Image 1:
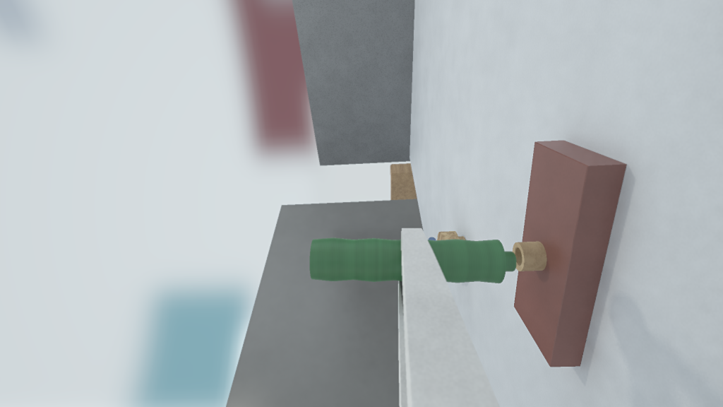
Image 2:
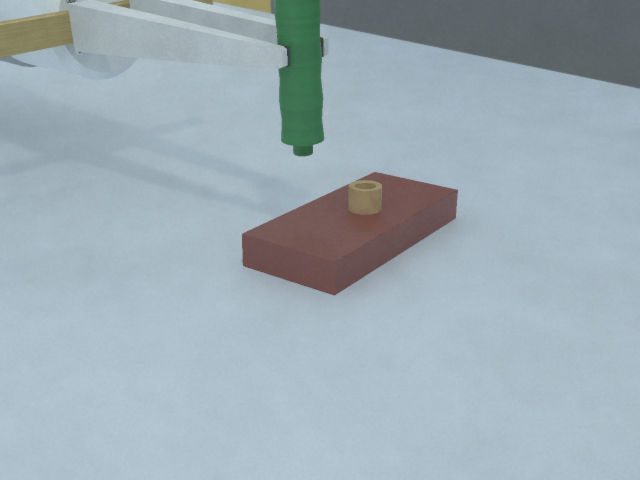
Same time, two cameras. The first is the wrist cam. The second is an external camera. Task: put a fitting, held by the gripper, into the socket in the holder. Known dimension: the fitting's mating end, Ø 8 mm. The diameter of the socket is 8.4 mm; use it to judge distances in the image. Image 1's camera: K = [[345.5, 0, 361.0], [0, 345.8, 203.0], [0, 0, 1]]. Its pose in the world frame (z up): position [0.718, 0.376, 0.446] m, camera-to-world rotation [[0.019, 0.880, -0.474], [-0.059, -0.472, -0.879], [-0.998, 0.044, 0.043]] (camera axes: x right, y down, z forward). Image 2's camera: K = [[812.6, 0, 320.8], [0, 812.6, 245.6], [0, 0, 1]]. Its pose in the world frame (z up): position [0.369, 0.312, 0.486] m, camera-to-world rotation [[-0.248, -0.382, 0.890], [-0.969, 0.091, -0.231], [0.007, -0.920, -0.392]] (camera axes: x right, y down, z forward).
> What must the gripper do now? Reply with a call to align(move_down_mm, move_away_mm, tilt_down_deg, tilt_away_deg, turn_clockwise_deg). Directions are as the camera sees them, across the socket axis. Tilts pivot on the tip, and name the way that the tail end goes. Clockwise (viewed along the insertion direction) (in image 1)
align(-1.9, 25.2, 3, 2, 0)
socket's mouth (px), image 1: (517, 256)
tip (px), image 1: (512, 261)
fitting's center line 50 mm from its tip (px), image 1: (386, 259)
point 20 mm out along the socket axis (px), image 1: (474, 258)
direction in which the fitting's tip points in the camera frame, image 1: [1.00, 0.01, -0.02]
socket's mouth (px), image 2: (365, 185)
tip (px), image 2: (303, 153)
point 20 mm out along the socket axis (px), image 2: (366, 137)
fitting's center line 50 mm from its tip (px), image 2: (298, 26)
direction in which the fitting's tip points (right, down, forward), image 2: [0.03, 0.90, 0.43]
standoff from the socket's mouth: 12 mm
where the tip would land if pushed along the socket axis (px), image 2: (303, 182)
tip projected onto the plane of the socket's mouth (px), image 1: (543, 260)
